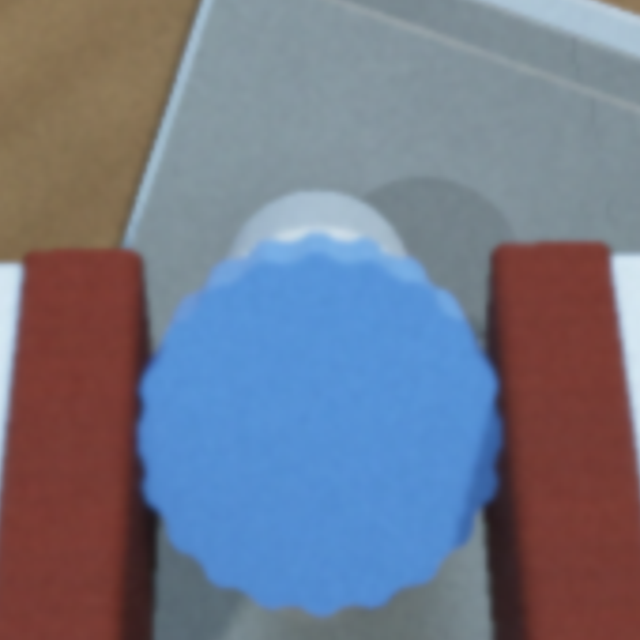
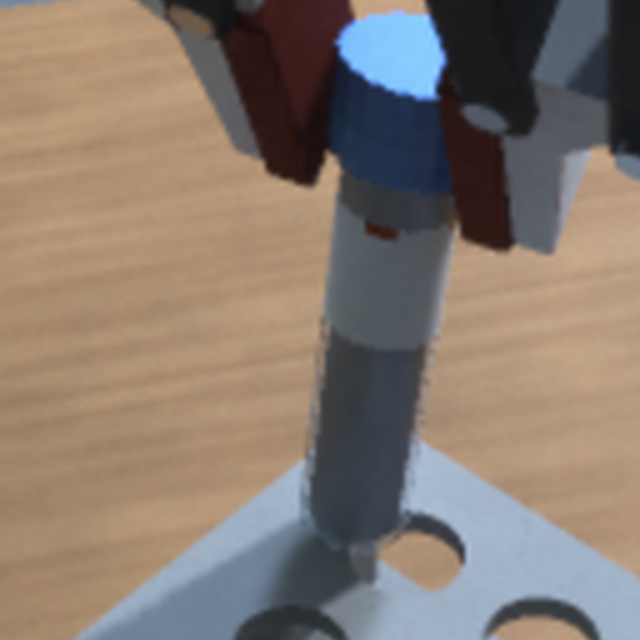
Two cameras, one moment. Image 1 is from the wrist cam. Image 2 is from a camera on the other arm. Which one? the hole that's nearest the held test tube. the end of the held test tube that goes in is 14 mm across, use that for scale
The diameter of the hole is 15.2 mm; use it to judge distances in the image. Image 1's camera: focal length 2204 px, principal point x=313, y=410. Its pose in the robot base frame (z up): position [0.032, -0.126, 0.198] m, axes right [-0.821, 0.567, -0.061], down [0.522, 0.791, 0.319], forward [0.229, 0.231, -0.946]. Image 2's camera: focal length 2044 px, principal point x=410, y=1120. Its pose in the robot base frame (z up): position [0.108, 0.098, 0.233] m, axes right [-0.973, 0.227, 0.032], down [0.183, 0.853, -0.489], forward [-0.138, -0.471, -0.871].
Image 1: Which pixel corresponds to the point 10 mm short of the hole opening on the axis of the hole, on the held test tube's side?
x=420, y=311

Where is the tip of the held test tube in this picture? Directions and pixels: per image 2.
x=351, y=520

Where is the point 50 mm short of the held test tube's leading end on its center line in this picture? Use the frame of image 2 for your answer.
x=405, y=149

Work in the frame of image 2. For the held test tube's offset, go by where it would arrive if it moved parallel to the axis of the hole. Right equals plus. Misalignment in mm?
-7.3 mm

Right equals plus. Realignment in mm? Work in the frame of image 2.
7.3 mm

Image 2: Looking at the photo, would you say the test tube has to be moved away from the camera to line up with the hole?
No

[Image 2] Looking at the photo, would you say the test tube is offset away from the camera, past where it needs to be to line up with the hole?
Yes

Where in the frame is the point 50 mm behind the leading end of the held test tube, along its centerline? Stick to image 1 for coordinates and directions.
x=318, y=398

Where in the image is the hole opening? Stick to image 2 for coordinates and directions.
x=407, y=553

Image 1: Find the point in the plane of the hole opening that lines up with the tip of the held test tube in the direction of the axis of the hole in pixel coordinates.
x=319, y=274

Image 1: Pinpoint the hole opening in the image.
x=422, y=275

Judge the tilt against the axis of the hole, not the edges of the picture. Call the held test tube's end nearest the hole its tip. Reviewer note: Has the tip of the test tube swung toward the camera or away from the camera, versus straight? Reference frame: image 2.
The tip has swung 7° toward the camera.

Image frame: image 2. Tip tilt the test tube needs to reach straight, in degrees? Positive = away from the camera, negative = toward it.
+7°

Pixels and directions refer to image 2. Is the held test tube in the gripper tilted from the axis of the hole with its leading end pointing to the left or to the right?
Left

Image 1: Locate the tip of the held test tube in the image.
x=317, y=283

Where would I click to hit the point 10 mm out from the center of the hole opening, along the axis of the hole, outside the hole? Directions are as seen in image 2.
x=409, y=495

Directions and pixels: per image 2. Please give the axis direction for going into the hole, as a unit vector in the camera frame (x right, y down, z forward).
[-0.03, 0.49, 0.87]

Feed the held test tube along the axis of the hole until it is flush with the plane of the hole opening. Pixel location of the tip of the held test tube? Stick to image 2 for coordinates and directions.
x=351, y=536

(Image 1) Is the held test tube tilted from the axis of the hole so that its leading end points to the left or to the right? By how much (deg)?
Left, 2 degrees

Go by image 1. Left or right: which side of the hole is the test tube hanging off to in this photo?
left

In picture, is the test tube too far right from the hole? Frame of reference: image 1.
No
